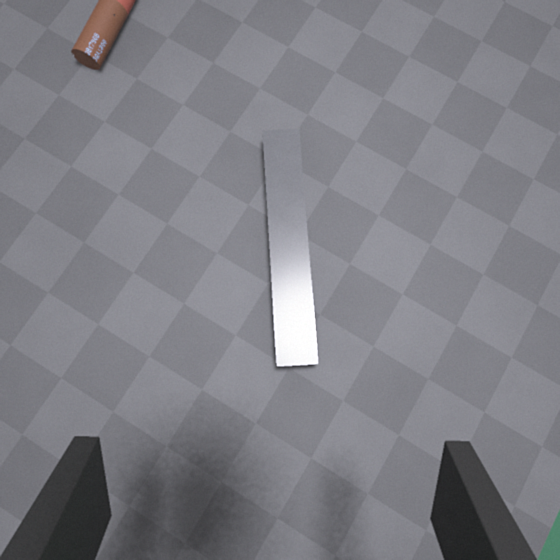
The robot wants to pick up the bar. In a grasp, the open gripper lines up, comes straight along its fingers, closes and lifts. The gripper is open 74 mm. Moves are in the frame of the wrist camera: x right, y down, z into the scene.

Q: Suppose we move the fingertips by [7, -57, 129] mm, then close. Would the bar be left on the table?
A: No.

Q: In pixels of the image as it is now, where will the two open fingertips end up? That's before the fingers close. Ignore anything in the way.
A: [215, 253] and [367, 255]

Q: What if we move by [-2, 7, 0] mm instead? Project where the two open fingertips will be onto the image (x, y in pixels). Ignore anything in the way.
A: [97, 508] and [428, 511]

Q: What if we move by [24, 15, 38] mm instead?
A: [232, 477] and [477, 480]

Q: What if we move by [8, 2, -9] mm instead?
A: [128, 504] and [487, 508]
